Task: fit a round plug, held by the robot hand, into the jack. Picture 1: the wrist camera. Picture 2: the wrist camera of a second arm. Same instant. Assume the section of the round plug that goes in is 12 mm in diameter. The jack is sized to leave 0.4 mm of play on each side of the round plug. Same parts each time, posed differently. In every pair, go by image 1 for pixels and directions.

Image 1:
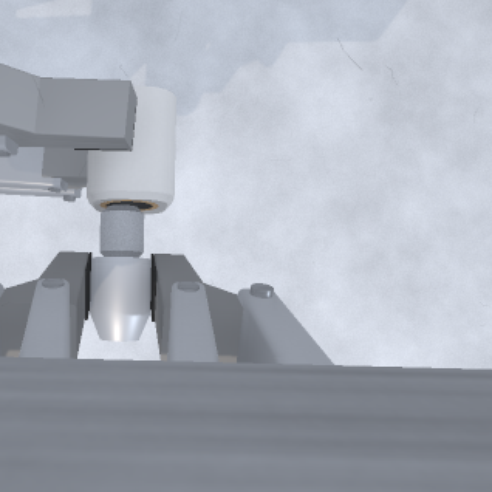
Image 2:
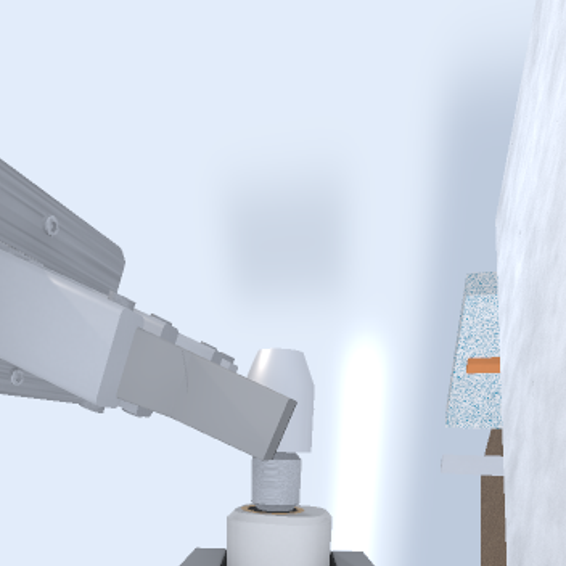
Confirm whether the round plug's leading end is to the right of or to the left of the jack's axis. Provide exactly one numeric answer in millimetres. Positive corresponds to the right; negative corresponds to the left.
-2

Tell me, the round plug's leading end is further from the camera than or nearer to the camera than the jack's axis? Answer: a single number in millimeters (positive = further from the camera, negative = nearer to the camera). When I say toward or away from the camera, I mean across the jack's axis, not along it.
1

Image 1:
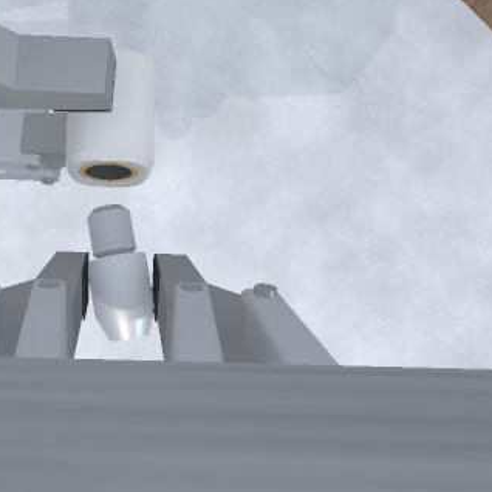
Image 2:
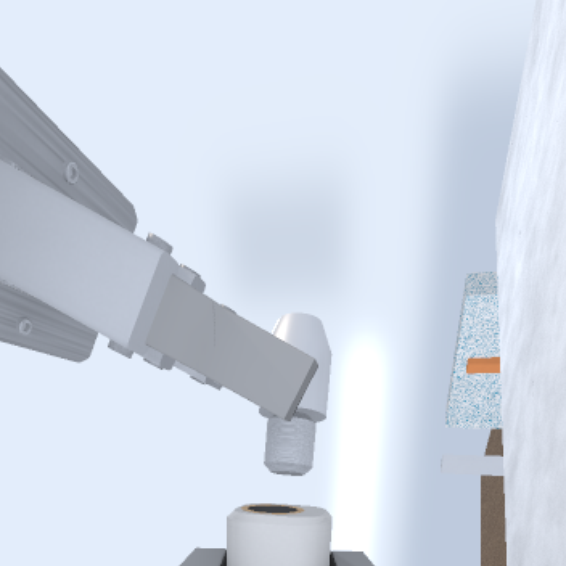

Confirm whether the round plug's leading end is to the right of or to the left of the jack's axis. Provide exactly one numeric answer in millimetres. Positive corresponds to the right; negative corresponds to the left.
0

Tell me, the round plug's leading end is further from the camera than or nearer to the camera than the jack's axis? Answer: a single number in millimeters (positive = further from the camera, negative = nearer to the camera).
3

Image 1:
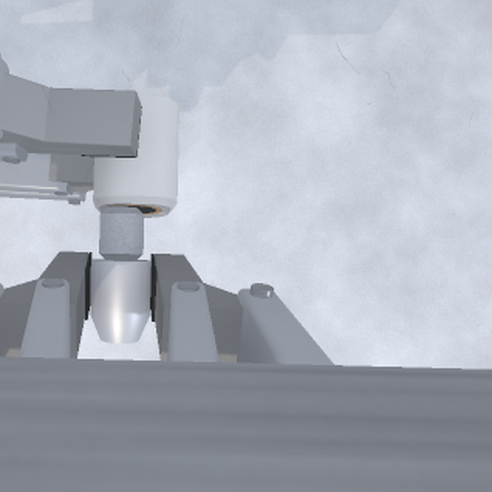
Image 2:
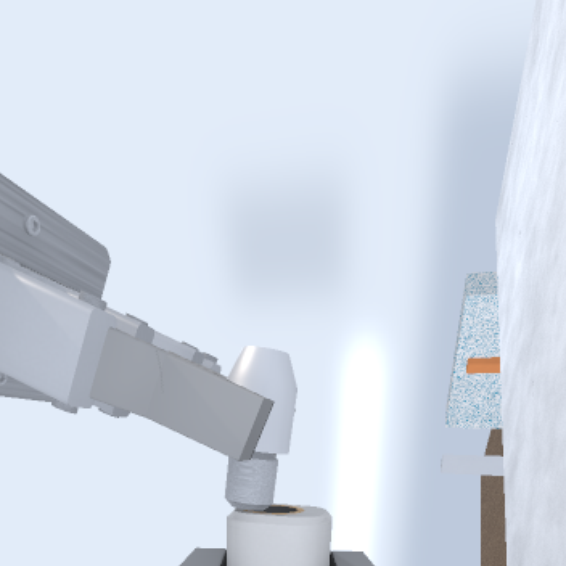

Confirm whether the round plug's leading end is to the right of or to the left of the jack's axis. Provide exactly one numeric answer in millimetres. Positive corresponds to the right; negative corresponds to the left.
-3

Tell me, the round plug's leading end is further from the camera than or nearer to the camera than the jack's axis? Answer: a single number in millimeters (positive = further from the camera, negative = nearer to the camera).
-6
